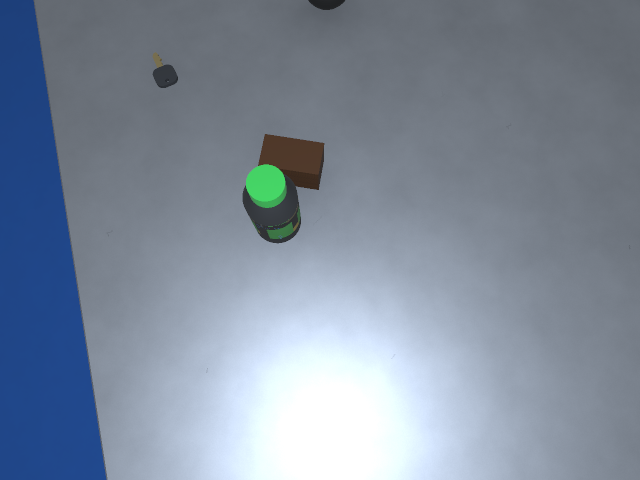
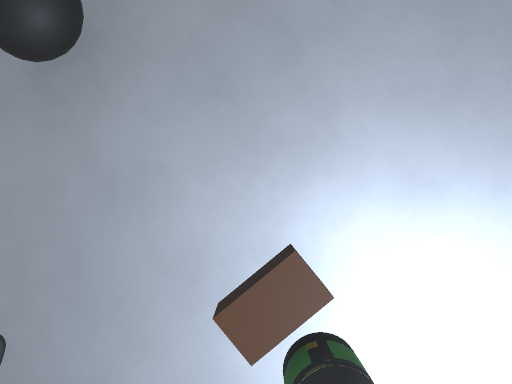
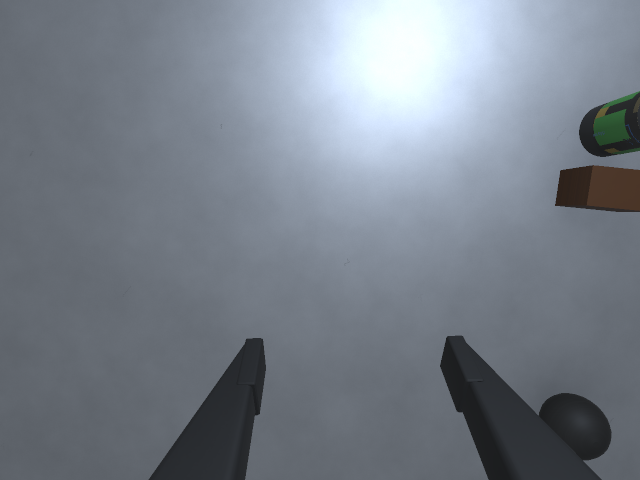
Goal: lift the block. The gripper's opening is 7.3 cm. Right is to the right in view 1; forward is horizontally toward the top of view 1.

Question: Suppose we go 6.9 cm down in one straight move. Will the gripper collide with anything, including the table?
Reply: No.
